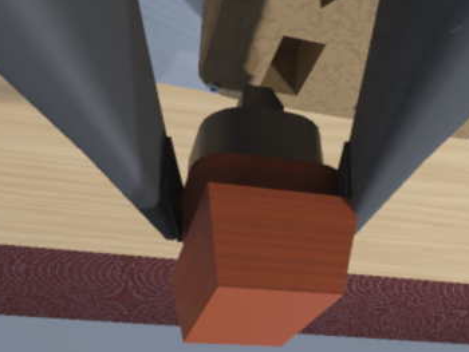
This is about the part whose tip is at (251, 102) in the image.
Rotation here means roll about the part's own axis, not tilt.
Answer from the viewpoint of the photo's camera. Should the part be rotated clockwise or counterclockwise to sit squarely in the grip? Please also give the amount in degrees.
14.8 degrees counterclockwise
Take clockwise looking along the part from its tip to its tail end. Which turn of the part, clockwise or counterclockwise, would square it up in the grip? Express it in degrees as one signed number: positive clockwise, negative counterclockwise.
+14.8
